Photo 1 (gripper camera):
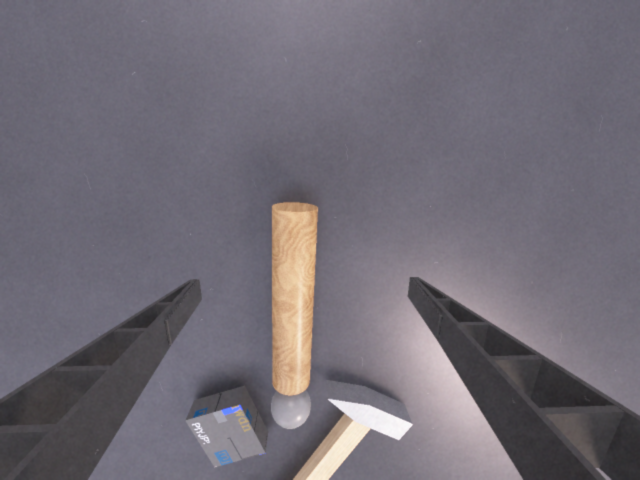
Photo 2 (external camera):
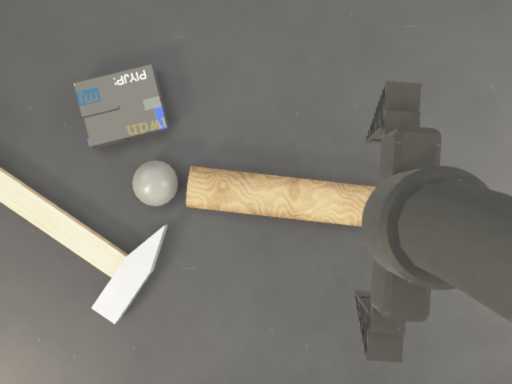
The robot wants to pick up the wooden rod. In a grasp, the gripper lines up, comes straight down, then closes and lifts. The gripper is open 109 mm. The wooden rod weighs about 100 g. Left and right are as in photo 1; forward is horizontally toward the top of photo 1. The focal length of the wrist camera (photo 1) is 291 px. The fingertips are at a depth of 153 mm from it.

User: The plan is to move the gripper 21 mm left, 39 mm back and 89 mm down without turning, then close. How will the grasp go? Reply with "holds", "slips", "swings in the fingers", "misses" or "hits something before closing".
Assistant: holds
